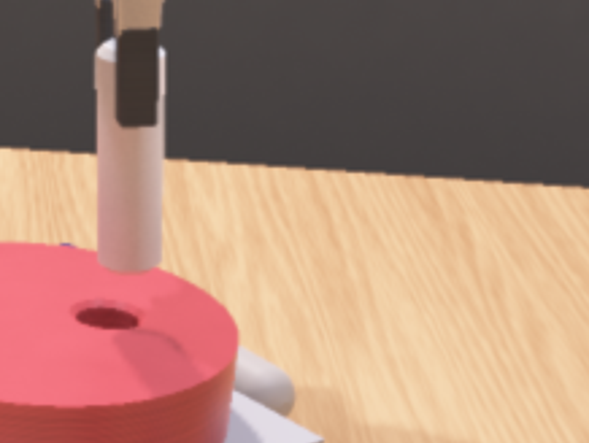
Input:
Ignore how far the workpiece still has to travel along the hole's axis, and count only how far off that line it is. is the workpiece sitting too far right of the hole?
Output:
yes
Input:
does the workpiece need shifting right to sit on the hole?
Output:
no
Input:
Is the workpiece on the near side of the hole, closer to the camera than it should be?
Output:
Yes
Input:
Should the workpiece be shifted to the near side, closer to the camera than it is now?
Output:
No
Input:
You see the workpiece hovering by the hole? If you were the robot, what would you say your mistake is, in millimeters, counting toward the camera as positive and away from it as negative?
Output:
+3 mm
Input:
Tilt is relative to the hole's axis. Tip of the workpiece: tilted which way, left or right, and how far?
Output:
5° to the right
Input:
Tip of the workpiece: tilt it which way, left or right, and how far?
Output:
5° to the left
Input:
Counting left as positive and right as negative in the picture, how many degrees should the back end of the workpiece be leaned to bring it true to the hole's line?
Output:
-5°
